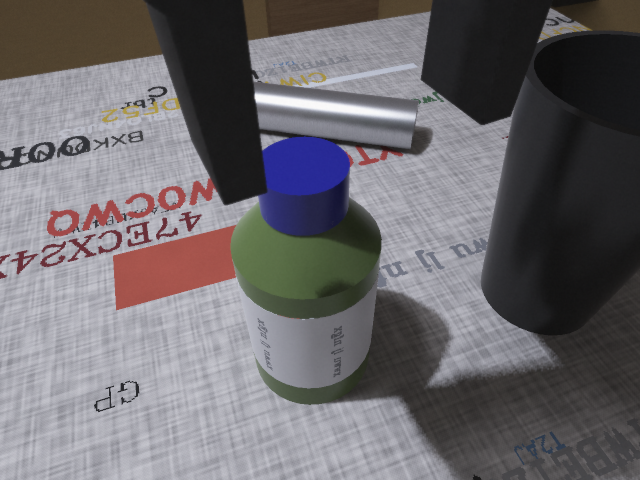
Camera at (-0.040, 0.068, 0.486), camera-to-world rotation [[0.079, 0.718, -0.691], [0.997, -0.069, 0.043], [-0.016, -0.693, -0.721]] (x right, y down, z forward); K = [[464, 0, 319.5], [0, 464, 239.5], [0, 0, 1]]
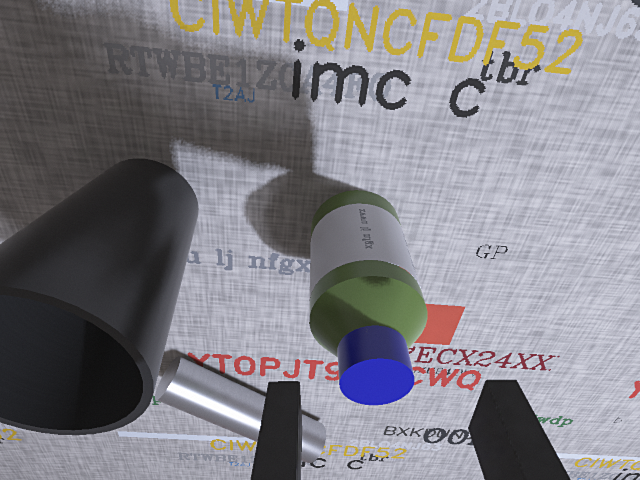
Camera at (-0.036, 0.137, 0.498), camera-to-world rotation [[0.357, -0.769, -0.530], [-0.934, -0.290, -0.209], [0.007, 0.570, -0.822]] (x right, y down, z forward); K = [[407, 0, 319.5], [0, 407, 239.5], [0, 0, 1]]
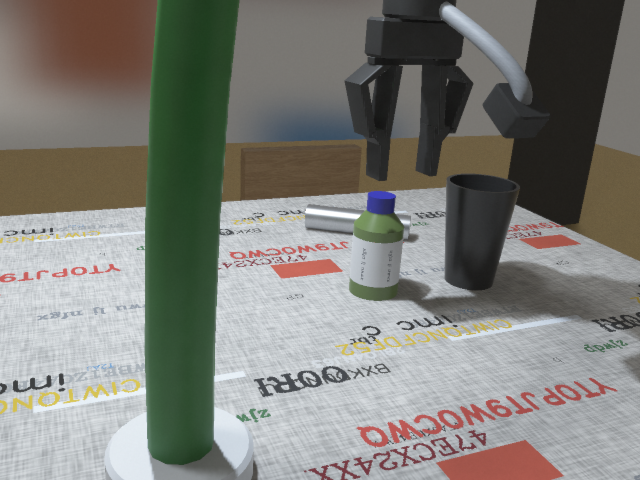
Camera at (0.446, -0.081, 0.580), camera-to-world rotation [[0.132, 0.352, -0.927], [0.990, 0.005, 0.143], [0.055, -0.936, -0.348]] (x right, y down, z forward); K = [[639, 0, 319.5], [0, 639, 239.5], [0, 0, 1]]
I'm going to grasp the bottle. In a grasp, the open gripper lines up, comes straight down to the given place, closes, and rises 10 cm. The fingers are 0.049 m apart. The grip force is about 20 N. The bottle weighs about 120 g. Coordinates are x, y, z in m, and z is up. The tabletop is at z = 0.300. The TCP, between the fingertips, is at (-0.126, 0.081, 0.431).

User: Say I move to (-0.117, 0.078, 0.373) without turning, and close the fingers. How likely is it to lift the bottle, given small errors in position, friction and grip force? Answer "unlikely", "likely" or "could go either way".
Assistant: unlikely

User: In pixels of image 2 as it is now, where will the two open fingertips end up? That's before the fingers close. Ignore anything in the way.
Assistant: (321, 259) and (447, 258)

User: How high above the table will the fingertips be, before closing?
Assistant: 0.073 m

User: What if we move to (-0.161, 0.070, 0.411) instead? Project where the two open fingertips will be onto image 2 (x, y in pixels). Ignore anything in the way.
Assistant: (299, 416) and (431, 415)

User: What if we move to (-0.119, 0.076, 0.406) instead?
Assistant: (326, 330) and (477, 329)

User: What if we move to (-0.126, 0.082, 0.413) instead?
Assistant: (300, 354) and (455, 353)

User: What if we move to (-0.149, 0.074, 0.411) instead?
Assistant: (300, 395) and (438, 394)
